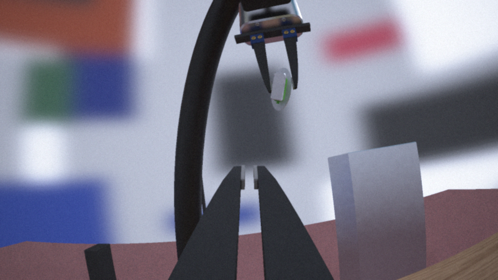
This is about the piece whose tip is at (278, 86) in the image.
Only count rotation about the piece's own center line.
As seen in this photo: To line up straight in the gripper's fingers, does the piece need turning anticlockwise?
yes
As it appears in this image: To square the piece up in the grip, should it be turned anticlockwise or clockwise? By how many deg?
anticlockwise, 19°
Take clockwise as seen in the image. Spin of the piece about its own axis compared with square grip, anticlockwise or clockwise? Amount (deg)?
clockwise, 19°
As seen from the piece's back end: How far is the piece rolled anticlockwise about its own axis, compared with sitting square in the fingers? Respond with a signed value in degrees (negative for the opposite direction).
+19
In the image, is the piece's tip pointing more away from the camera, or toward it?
toward
